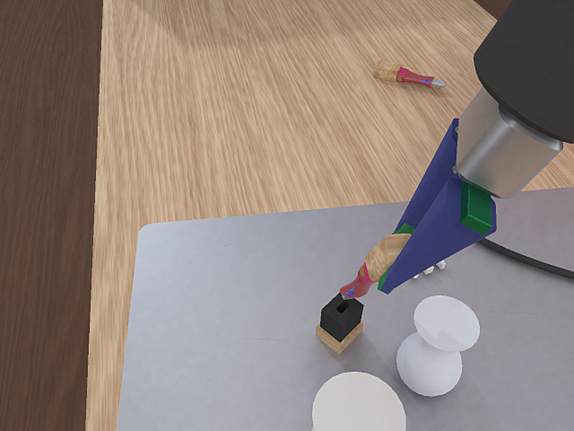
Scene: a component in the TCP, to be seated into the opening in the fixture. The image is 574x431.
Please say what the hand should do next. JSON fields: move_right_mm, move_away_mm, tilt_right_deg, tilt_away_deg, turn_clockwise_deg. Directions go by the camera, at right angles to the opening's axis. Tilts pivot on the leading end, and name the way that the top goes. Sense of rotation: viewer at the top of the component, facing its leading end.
{"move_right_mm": -0.9, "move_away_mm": -7.0, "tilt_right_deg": -18, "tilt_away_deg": 12, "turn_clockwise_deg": -33}
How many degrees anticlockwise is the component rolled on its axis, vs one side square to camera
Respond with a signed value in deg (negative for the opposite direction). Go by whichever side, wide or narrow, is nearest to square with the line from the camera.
-32
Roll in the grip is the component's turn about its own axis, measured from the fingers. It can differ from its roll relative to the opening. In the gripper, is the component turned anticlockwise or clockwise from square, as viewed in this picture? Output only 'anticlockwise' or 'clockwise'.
anticlockwise
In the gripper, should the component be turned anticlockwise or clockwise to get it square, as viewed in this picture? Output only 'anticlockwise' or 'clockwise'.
clockwise
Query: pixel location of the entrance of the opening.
(342, 306)
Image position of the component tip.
(345, 298)
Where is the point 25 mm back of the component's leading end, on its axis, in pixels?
(359, 285)
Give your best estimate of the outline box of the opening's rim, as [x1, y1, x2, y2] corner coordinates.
[335, 300, 350, 313]
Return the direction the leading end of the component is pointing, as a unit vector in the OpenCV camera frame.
[-0.26, 0.46, 0.85]
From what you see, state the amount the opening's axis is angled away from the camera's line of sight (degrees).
34
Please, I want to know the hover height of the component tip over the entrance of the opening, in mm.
1
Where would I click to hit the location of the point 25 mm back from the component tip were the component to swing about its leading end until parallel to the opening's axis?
(348, 276)
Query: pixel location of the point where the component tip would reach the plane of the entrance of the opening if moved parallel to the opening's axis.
(345, 298)
